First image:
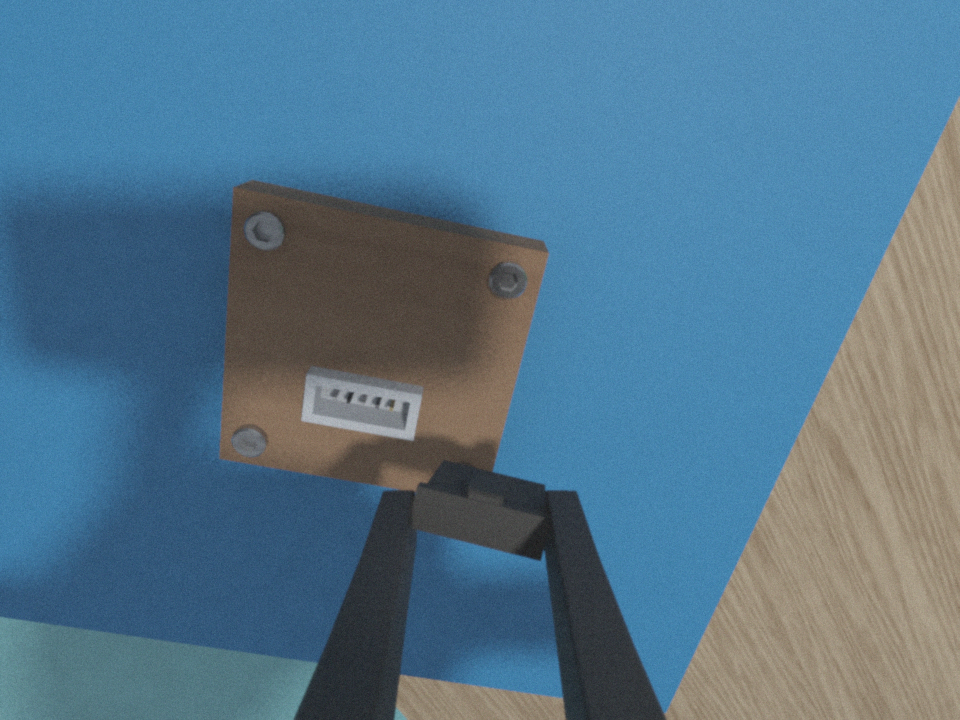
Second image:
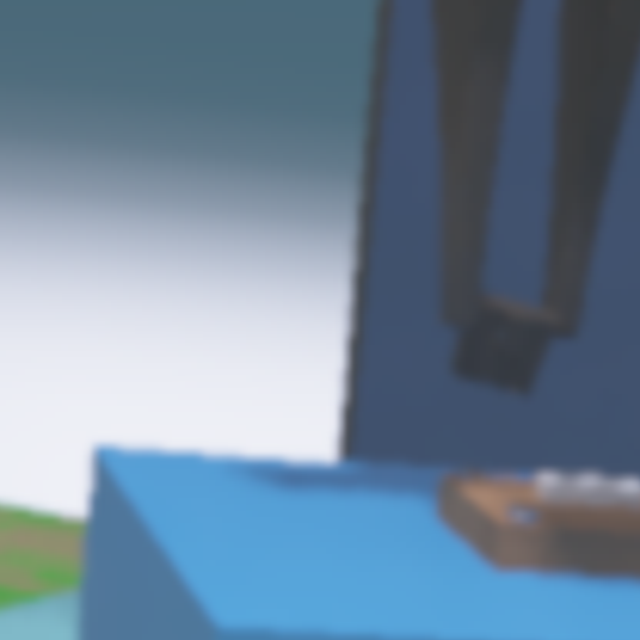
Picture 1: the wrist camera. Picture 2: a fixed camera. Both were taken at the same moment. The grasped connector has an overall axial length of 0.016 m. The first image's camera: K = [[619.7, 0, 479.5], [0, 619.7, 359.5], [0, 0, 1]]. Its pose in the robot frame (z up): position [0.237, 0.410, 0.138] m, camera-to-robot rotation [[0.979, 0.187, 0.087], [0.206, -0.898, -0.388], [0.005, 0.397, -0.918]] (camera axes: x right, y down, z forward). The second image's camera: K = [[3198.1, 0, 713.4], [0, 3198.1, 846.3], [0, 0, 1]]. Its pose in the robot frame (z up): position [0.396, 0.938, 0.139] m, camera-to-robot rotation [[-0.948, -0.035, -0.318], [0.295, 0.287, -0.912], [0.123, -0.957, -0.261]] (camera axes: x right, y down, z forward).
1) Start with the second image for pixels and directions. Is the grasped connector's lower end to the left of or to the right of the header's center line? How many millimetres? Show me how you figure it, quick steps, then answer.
Leading end at [488, 381], header at [591, 481]
Gap along the axis ≈ 17.3 mm
Pushed straight in, it lands at [478, 473]
Its miss has a component of 113.8 px to the left
Scale that way ≈ 5.31 px/mm
Offset = 113.8 / 5.31 = 21.4 mm
=> 21.4 mm left
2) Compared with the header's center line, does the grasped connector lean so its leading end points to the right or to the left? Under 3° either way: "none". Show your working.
Leading end at [488, 381]
10 mm back along its center line: [506, 334]
If it were straight, that would be at [493, 327]
The difference has a component of 13.7 px to the right
At about 5.42 px/mm, that's 13.7 / 5.42 = 2.5 mm
Its back end leans asin(2.5 / 10) = 14° that way, so its leading end points to the left
=> Left
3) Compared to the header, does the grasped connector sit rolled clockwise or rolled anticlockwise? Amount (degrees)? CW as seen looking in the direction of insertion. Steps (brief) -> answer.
Across its leading end, its midline runs from [449, 371] to [526, 392]
Matched to the header, that would run from [449, 370] to [526, 392]
So it's rolled about 1° anticlockwise
=> 1° anticlockwise
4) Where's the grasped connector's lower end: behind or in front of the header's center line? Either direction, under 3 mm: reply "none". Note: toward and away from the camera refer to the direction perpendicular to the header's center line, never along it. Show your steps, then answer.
The second image: leading end at [488, 381], header at [591, 481]
The first image: leading end at [490, 487], header at [361, 408]
Let g be the gap along the axis, d the offset away from the second image's camera, and s the offset to the right in the second image
s ≈ -21.4 mm
In the second image it looks 16.1 mm out along the axis: 0.99 g + 0.16 d = 16.1
In the first image it looks 4.9 mm out along the axis: 0.49 g + 0.87 d - 0.08 s = 4.9
Solving: g = 17.2 mm, d = -6.0 mm
=> In front
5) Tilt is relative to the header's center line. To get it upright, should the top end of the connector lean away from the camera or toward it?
away
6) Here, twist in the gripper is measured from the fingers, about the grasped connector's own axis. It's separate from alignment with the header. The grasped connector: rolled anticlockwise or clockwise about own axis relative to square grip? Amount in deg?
12° clockwise
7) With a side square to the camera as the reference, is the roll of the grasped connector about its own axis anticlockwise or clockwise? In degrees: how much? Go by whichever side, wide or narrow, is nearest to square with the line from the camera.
Unclear from this view: somewhere between 9° clockwise and 26° anticlockwise. I'd look again from closer, or from another side.
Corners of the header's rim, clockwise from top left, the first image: [315, 385], [410, 402], [405, 430], [312, 414]
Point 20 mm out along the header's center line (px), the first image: [337, 474]
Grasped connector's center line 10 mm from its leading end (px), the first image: [483, 508]
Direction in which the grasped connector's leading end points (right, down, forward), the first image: [0.11, -0.08, 0.99]
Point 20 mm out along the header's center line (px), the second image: [604, 376]
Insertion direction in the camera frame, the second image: [-0.12, 0.96, 0.26]
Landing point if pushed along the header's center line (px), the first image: [488, 429]
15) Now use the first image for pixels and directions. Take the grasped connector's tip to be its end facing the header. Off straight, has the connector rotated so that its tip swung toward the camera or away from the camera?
Away from the camera
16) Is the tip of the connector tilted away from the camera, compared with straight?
Yes
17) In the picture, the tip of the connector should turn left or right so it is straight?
left
